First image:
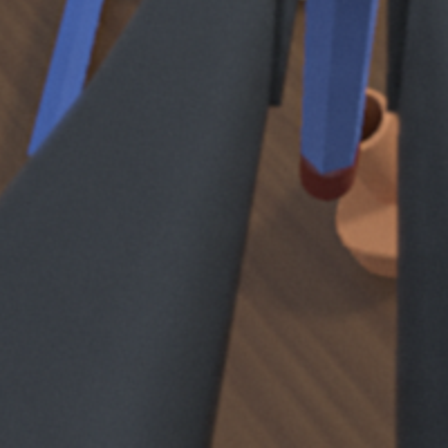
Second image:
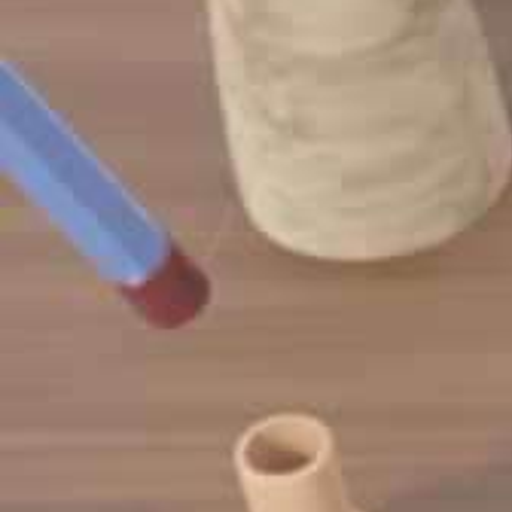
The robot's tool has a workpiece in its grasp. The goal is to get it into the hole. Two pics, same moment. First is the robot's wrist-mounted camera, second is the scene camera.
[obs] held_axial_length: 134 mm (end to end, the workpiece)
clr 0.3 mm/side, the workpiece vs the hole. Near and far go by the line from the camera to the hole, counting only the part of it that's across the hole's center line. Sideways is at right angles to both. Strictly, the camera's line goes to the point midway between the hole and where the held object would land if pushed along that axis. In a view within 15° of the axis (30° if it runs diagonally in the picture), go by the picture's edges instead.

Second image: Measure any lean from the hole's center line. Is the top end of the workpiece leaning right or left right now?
Left

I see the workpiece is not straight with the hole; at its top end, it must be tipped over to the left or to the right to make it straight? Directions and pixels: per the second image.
It must be tipped to the right.

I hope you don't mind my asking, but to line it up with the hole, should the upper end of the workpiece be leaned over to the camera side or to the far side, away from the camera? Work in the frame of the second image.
Far side

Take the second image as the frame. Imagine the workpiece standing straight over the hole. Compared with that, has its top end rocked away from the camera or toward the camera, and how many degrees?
Toward the camera, 8 degrees.

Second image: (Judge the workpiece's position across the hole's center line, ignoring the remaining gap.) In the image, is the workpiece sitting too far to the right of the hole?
No

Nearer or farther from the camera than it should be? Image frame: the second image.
farther
